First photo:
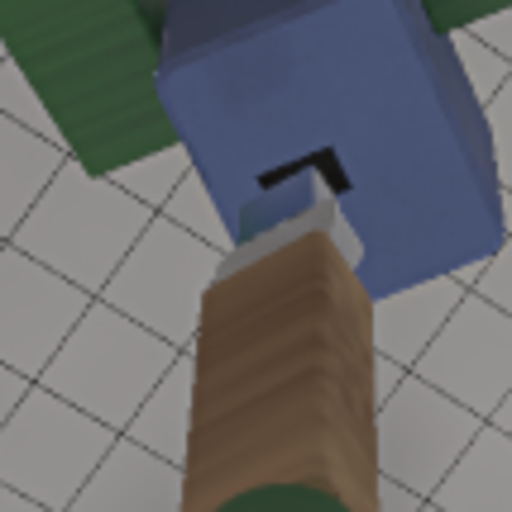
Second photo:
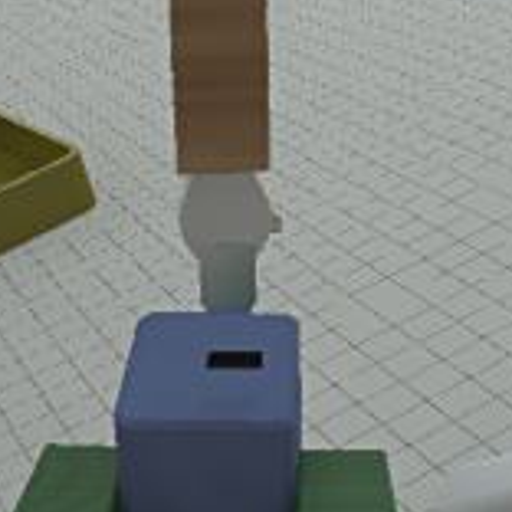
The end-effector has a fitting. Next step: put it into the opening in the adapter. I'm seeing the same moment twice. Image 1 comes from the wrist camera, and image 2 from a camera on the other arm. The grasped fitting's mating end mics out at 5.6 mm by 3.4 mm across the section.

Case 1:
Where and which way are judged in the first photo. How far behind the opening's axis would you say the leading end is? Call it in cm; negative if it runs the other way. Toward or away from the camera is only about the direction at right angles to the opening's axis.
-0.21
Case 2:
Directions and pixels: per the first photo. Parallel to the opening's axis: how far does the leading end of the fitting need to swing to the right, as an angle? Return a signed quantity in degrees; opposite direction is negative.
0
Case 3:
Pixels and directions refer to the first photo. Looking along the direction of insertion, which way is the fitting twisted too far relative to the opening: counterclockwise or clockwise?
counterclockwise
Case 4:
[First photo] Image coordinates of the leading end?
[290, 197]
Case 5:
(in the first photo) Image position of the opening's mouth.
[304, 182]
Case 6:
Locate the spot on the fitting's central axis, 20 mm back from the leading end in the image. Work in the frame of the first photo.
[286, 328]
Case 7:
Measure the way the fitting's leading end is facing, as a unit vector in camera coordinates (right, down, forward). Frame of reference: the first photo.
[-0.02, -0.44, 0.90]
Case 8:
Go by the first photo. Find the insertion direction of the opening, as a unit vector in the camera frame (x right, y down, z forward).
[-0.02, -0.44, 0.90]
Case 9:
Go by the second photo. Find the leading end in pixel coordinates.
[228, 307]
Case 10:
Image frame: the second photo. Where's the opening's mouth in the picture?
[234, 360]
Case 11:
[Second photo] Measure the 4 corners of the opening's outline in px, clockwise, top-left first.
[208, 351], [263, 351], [261, 370], [205, 369]
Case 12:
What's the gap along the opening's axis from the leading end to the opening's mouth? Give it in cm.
0.76 cm
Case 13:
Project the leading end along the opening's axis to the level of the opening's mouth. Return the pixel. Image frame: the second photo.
[231, 372]
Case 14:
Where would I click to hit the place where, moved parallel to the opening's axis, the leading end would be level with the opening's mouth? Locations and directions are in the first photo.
[292, 154]
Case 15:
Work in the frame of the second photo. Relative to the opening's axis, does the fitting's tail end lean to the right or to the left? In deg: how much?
0°
